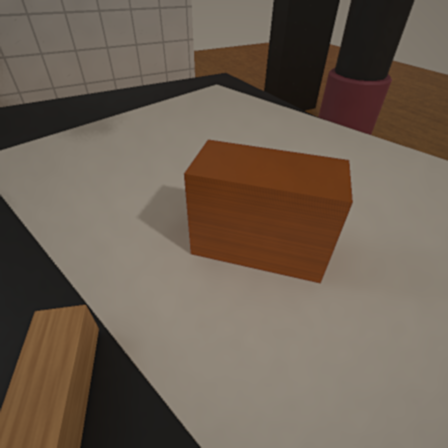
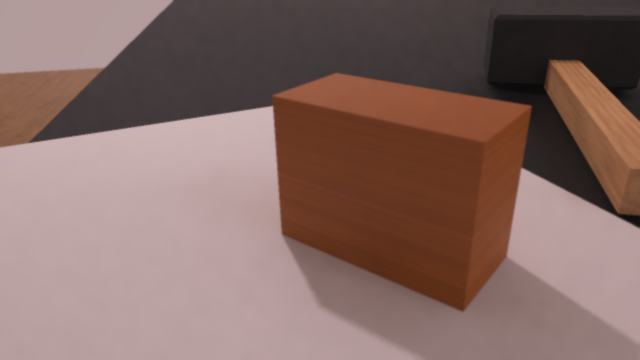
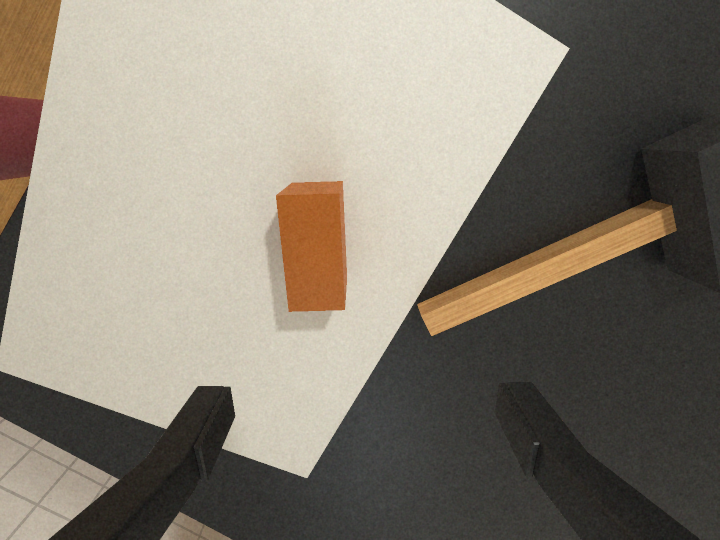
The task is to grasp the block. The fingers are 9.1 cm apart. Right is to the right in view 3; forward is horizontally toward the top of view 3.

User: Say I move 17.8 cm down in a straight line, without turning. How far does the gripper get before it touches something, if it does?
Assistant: About 13.0 cm
